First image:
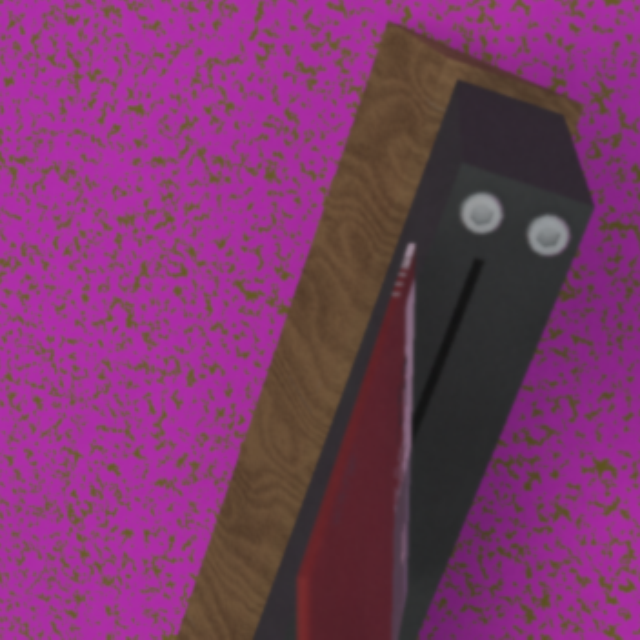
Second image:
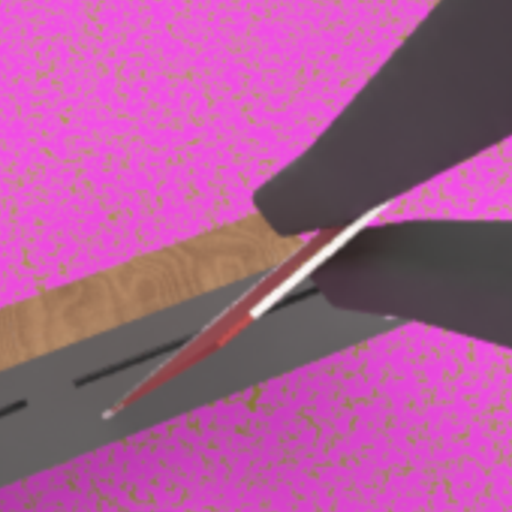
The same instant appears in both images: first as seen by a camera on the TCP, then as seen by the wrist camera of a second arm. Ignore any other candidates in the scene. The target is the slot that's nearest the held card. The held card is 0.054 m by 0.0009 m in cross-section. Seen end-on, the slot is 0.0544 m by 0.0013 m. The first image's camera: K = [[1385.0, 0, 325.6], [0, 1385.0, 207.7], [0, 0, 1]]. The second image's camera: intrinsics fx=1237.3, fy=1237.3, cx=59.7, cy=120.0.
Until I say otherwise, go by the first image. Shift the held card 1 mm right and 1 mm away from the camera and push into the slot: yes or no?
No. Tilt the held card's tail end 5° right, pivoting on its tip. Turn it 18° clockwise, as seen from its tail end. Then make that move, and push it straight in.
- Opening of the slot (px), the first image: (414, 427)
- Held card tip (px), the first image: (408, 424)
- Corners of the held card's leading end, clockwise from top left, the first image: (408, 252), (415, 253), (407, 583), (401, 582)
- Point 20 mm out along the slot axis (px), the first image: (411, 499)
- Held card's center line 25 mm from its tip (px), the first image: (387, 509)
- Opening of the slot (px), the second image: (211, 330)
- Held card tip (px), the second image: (214, 322)
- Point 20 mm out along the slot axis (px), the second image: (242, 322)
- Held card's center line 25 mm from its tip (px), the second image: (250, 297)
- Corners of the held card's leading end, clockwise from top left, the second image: (107, 410), (312, 237), (315, 240), (110, 414)
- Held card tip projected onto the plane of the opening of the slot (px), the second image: (212, 323)
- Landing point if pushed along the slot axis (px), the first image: (408, 420)
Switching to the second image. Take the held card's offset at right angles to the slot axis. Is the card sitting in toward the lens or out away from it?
out
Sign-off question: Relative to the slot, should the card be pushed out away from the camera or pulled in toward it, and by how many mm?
In toward the camera, 1 mm
